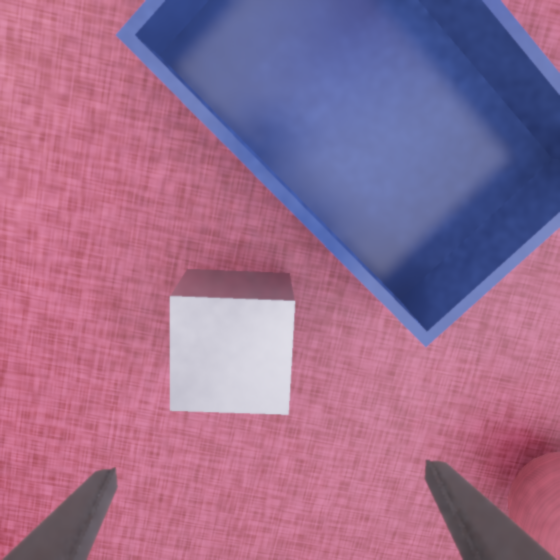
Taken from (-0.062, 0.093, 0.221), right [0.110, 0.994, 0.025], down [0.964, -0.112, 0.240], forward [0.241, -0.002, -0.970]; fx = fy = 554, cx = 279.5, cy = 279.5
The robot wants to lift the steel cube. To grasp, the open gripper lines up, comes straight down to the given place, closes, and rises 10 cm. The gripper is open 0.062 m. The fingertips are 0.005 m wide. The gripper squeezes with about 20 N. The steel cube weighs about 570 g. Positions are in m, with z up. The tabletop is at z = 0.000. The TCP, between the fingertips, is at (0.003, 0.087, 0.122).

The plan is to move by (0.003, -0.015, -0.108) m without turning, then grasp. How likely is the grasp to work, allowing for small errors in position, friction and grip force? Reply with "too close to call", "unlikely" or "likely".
likely

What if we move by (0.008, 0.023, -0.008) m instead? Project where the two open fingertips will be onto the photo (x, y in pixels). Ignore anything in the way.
(239, 475) and (520, 468)
